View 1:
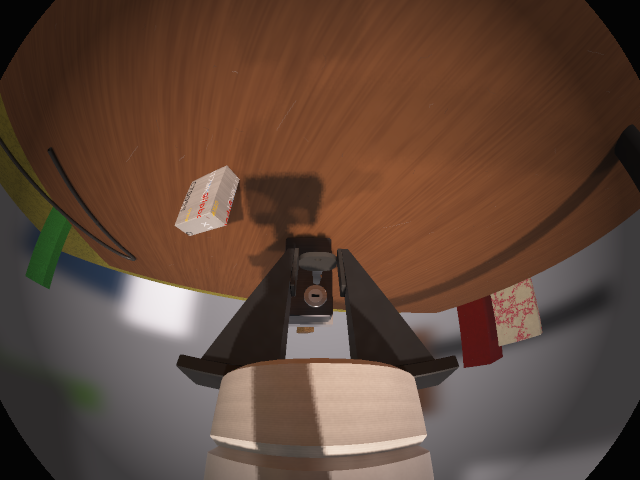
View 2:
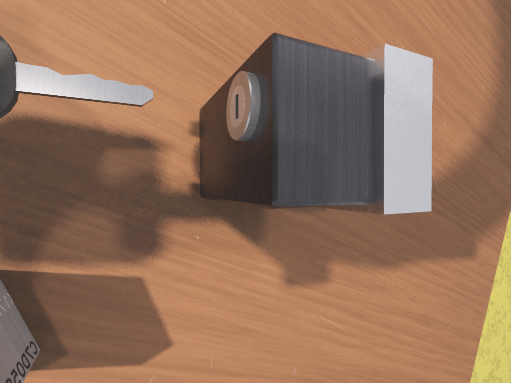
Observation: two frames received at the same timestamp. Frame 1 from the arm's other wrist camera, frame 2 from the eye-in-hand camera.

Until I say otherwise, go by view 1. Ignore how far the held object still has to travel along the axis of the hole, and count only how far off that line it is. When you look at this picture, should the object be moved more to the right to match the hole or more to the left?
left
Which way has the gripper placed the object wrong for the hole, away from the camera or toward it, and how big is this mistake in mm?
Away from the camera, 3.9 mm.
